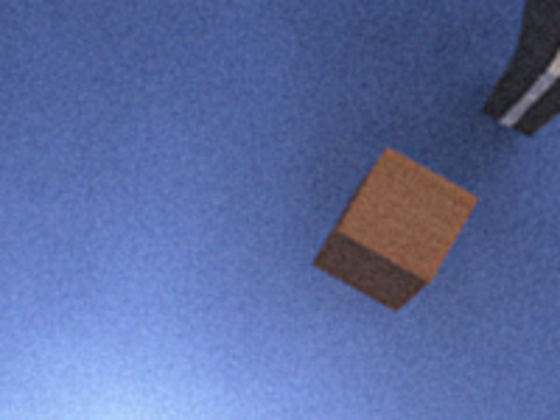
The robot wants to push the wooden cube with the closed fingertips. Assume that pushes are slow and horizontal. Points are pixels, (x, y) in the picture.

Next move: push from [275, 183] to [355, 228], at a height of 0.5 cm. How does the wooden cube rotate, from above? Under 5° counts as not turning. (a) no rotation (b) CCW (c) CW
a
